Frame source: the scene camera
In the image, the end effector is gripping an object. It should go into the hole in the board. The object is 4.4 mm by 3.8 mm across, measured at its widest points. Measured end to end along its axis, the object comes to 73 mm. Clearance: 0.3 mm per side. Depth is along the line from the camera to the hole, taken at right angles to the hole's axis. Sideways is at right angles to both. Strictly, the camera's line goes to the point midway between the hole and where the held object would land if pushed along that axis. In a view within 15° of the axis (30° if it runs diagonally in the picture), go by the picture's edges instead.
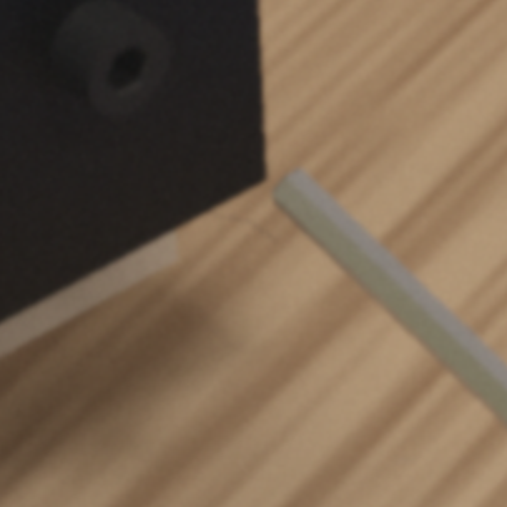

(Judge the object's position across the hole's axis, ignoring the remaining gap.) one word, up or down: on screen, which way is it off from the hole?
down

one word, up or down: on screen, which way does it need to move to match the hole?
up

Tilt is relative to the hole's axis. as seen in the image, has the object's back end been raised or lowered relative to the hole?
it's been lowered.

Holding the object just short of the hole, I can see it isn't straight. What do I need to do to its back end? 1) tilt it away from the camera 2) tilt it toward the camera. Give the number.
2

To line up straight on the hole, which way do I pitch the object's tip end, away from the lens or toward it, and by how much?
Away from the lens, 20°

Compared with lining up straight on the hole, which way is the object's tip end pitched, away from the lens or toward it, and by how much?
Toward the lens, 20°
